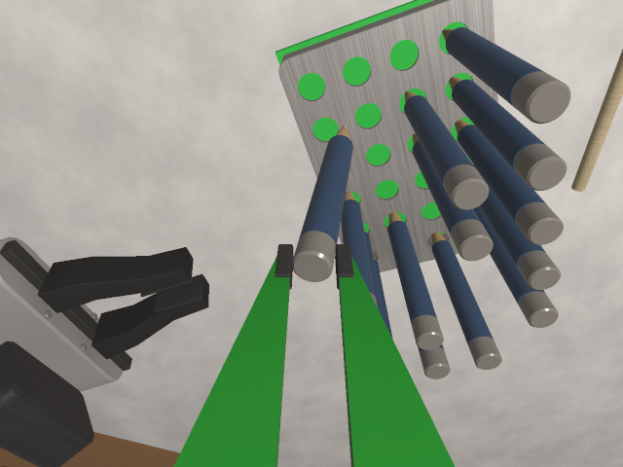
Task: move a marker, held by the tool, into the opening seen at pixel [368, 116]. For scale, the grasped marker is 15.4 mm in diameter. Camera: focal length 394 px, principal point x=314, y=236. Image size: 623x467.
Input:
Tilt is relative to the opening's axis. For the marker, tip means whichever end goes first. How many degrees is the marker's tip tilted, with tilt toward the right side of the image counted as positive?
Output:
8°
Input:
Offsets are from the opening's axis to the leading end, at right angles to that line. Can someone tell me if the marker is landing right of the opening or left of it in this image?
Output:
It's landing left of it.
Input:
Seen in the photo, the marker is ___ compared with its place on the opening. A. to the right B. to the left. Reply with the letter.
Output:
B
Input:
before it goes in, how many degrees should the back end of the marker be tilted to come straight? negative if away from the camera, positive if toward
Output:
-3°
